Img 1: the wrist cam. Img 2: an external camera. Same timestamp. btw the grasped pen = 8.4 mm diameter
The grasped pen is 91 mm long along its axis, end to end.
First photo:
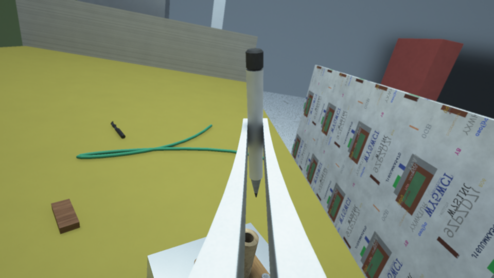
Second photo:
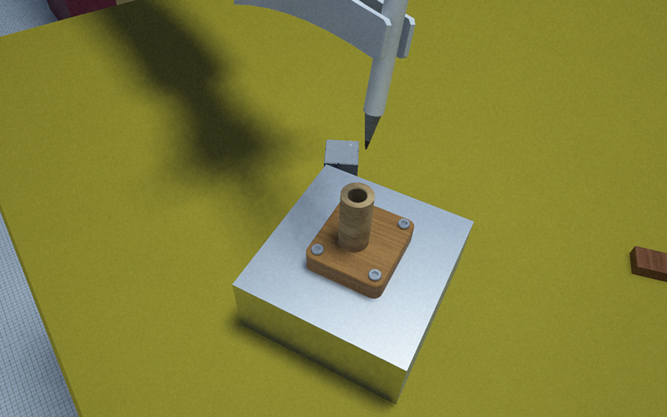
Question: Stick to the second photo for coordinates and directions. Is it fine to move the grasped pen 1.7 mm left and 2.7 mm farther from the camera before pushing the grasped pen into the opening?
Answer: No. Tilt the grasped pen's rear end 5° left and 13° closer to the camera, pivoting on its bottom. Then make that move, and push it straight in.

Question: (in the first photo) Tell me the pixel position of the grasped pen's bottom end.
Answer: (256, 196)

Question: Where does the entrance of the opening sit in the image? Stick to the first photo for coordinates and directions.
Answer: (247, 236)

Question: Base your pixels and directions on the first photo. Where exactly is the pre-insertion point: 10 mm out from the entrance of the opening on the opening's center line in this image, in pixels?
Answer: (250, 225)

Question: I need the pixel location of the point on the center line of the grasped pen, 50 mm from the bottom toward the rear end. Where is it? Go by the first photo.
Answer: (255, 128)

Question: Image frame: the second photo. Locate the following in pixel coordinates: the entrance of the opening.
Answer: (357, 194)

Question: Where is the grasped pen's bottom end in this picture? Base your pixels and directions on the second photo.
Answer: (365, 148)

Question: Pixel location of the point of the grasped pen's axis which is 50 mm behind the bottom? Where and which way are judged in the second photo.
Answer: (390, 27)

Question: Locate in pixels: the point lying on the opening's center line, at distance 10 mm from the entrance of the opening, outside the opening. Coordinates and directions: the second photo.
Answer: (358, 179)

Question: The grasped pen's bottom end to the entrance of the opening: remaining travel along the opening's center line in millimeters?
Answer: 31.1 mm

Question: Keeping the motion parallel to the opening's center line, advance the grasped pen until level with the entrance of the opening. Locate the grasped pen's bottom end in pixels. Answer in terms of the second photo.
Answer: (360, 199)

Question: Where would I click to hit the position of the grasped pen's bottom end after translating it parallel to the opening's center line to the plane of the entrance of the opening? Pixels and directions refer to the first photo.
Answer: (247, 233)
